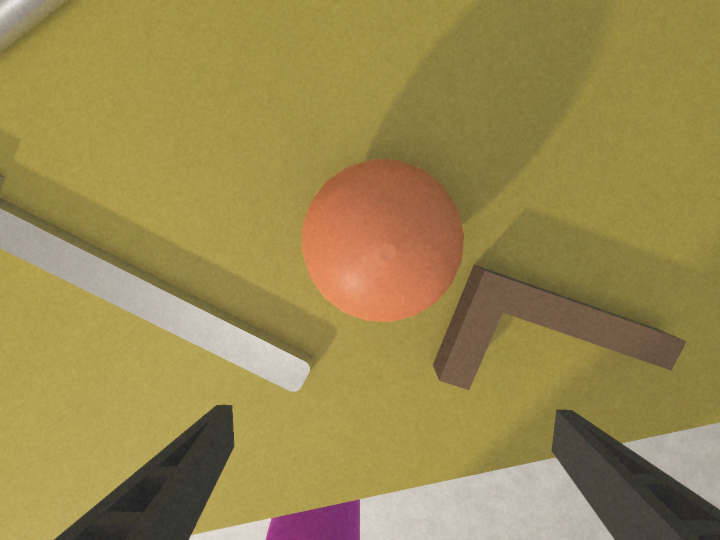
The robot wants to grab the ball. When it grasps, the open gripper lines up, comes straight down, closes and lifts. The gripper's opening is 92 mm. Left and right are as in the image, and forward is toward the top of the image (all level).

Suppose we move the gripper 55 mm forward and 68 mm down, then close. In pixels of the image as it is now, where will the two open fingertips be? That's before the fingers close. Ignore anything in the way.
(276, 219) and (488, 222)

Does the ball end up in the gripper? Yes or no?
Yes
